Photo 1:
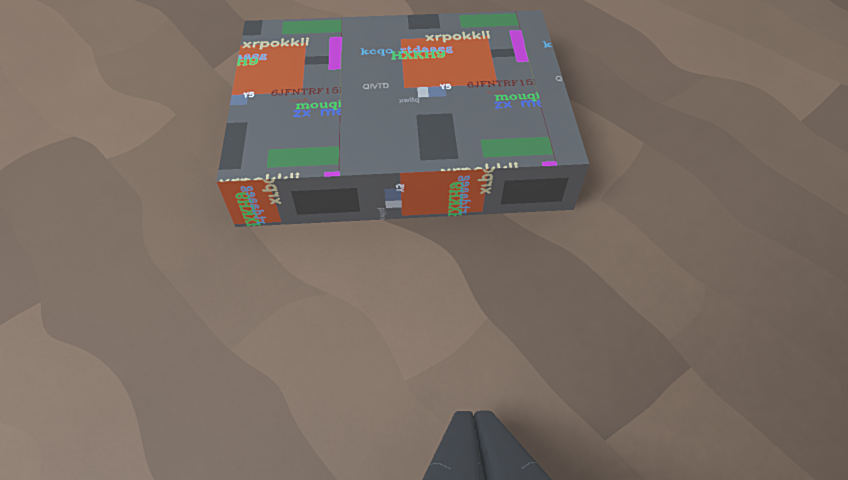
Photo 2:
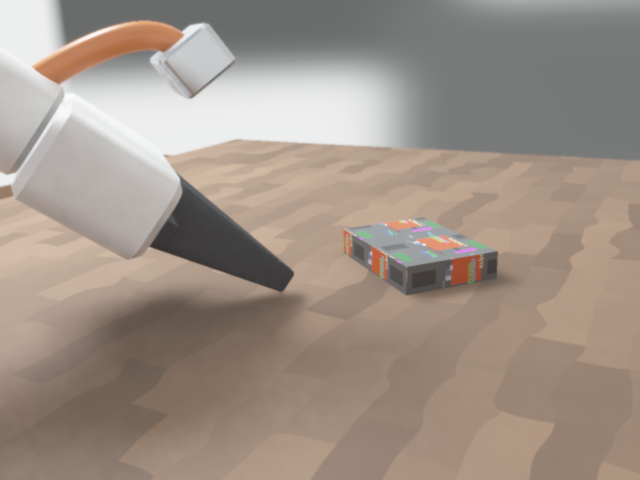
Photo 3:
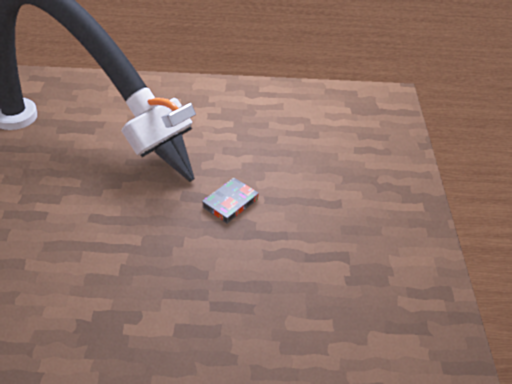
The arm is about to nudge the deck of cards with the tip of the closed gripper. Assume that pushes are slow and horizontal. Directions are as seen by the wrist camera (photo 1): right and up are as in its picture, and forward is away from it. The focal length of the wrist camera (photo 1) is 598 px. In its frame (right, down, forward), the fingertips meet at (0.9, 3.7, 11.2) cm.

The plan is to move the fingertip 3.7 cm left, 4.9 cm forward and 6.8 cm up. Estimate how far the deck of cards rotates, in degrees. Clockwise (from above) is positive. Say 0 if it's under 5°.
30
